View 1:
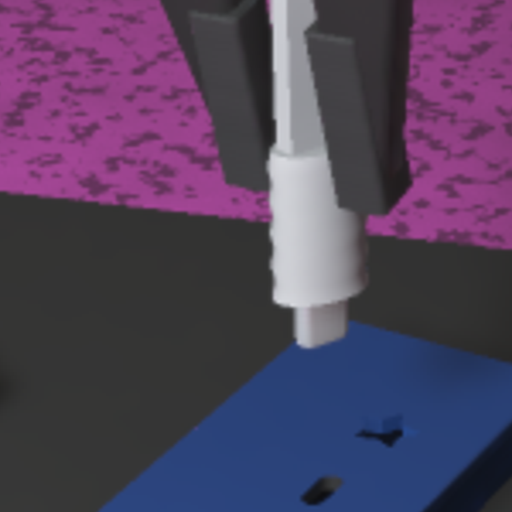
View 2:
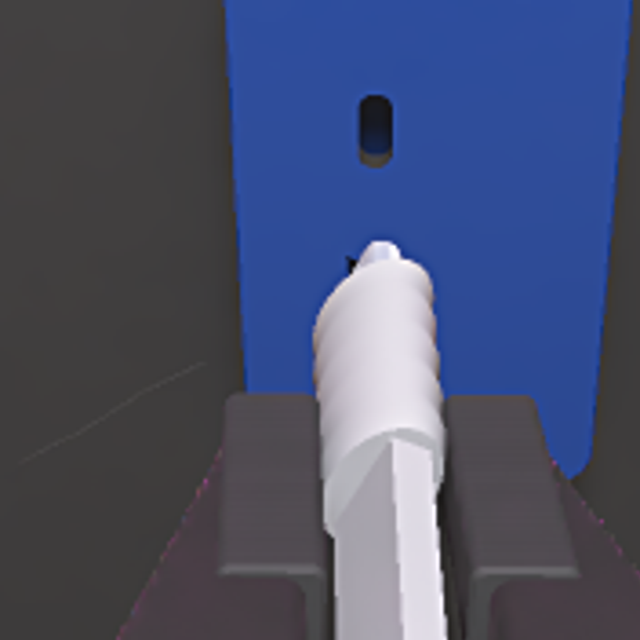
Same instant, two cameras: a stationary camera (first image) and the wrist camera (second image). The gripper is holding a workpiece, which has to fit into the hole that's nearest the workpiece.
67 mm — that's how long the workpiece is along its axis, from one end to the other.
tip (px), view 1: (322, 338)
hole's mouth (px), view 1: (321, 490)
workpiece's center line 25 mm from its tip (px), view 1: (318, 198)
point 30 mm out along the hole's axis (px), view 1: (322, 333)
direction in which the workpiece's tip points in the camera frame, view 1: [0.06, 0.93, 0.37]
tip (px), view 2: (369, 270)
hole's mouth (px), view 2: (375, 131)
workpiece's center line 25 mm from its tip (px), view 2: (377, 421)
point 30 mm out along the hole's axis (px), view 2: (369, 276)
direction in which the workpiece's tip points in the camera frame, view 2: [0.02, -0.66, 0.75]
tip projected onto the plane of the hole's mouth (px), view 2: (375, 131)
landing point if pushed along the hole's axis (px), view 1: (321, 490)
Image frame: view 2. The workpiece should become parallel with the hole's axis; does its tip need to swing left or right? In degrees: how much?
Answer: 3 degrees right
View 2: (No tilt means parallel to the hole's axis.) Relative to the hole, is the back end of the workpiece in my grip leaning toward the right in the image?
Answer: Yes
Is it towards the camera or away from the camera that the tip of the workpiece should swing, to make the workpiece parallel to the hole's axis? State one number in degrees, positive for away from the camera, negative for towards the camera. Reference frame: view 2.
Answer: 2
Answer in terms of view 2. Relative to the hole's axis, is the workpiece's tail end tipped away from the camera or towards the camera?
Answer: away
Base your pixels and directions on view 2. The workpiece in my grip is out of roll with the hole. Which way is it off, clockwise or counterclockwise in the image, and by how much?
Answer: Clockwise, by 26°.
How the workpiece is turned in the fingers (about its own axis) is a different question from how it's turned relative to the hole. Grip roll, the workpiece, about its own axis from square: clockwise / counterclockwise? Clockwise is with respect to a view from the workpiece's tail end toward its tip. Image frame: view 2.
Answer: clockwise
